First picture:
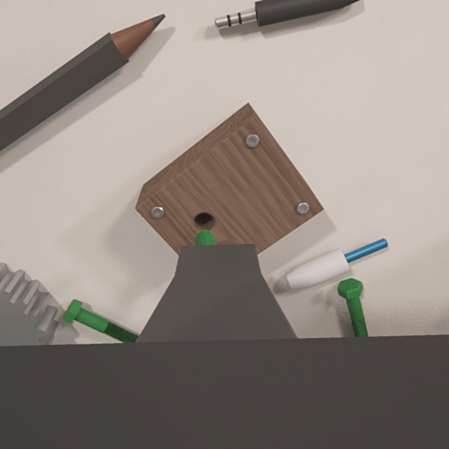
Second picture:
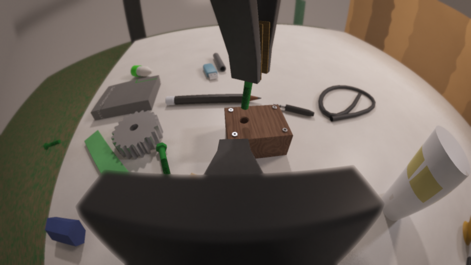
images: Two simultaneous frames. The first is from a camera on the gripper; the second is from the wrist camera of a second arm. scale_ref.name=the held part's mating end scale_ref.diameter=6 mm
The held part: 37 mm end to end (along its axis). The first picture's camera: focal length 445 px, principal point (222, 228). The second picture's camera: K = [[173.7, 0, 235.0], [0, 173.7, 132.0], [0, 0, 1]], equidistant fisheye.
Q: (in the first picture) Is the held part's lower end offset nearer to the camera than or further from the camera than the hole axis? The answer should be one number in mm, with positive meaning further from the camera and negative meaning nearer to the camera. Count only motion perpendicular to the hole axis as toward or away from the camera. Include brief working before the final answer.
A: The first picture: tip at (204, 238), hole at (204, 223)
The second picture: tip at (244, 107), hole at (243, 119)
Let g be the gap along the axis, d the offset away from the first picture's camera, and s the offset to the right in the first picture
s ≈ 0.0 mm
In the first picture it looks 4.6 mm out along the axis: 0.41 g + 0.91 d = 4.6
In the second picture it looks 9.4 mm out along the axis: 0.75 g - 0.58 d - 0.3 s = 9.4
Solving: g = 12.2 mm, d = -0.4 mm
So: -0.4
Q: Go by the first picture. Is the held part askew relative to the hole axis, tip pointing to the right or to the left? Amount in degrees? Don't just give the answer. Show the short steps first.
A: Tip at (204, 238)
10 mm back along its center line: (207, 251)
If it were straight, that would be at (204, 253)
The difference has a component of 2.9 px to the right
At about 3.38 px/mm, that's 2.9 / 3.38 = 0.9 mm
Its back end leans asin(0.9 / 10) = 5° that way, so its tip points to the left
So: Left, 5°
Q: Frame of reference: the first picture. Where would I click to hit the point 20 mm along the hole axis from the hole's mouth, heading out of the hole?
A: (204, 251)
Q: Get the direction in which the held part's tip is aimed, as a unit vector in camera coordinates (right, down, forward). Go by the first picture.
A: [-0.13, -0.39, 0.91]
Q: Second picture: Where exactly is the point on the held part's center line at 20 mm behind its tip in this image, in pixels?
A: (248, 85)
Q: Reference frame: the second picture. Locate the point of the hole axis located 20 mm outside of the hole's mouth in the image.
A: (244, 99)
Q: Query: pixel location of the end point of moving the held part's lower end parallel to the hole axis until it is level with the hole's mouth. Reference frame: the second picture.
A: (244, 119)
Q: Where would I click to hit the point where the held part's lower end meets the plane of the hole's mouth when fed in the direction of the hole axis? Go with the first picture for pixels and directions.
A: (204, 222)
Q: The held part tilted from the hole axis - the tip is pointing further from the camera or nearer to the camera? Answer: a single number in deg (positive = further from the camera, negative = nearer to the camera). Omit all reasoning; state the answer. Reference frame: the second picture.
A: 0
